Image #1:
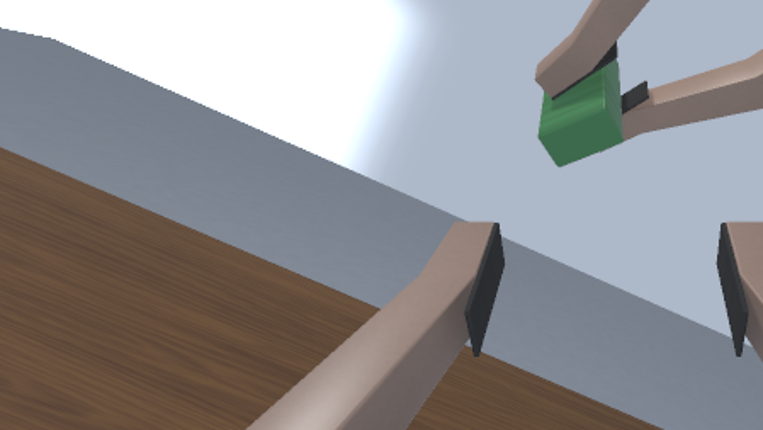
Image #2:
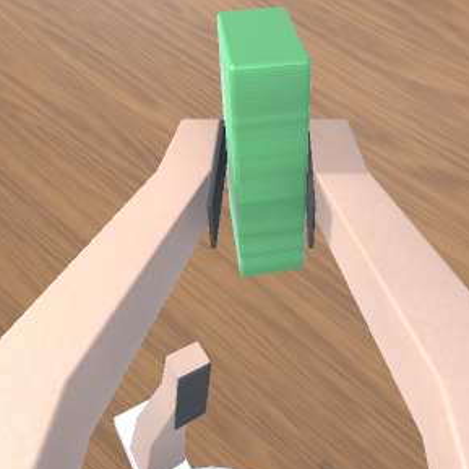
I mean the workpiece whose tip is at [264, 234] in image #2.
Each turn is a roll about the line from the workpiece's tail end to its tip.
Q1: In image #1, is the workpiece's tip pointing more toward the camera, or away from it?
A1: toward

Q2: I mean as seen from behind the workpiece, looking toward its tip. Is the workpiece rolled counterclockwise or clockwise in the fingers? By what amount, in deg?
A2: counterclockwise, 10°

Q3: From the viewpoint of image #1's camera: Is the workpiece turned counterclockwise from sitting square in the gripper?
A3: no

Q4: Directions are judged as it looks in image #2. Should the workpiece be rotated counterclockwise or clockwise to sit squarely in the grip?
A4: clockwise
